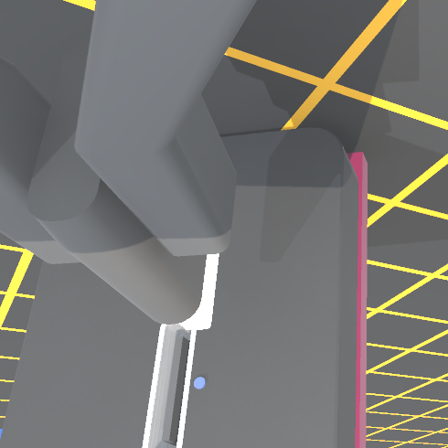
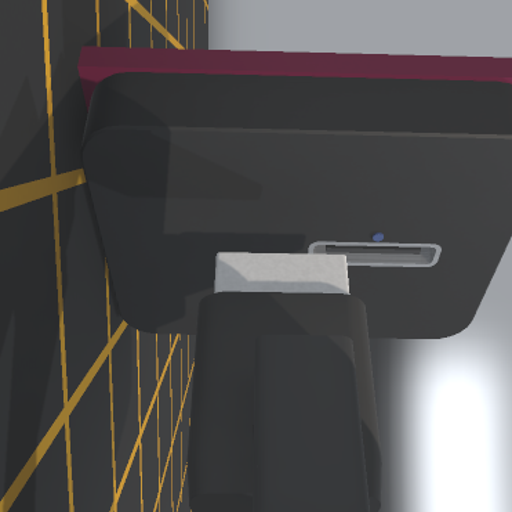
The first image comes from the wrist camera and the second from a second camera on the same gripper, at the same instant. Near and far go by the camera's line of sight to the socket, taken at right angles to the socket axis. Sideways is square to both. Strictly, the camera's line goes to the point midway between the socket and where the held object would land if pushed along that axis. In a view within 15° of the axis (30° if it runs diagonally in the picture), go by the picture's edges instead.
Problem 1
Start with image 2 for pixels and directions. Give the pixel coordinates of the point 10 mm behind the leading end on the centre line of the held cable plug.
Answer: (281, 305)

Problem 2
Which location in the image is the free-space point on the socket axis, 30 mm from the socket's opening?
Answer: (386, 395)

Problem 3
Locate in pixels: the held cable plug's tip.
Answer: (281, 261)

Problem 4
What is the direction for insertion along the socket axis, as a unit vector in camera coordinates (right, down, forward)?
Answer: [0.01, -0.84, 0.54]

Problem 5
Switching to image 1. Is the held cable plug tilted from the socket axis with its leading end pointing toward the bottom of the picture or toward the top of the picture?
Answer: down

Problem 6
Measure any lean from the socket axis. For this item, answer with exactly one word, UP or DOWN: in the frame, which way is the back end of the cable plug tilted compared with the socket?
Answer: UP

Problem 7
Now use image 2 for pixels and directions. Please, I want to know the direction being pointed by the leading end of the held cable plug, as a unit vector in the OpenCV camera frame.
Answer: [0.00, -0.79, 0.61]

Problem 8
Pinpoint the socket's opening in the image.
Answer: (373, 254)

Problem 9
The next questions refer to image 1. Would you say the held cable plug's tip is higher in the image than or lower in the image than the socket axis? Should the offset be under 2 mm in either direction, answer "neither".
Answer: higher

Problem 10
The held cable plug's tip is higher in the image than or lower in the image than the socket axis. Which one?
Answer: higher

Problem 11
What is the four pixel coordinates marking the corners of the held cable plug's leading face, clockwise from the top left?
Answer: (200, 211), (224, 209), (211, 329), (184, 330)

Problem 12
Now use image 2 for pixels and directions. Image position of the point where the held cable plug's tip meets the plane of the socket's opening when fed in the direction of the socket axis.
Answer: (280, 225)

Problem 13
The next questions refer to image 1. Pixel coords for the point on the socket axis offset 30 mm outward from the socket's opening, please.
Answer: (70, 333)

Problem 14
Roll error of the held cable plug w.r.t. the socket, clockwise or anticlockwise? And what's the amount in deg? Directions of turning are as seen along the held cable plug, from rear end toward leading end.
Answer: 0°

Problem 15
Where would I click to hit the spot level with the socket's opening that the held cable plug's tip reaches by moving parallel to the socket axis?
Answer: (223, 284)

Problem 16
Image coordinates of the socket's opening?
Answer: (170, 385)

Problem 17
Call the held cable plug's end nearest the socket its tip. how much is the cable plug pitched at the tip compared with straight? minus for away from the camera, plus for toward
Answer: -4°

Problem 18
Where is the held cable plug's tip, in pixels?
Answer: (205, 267)
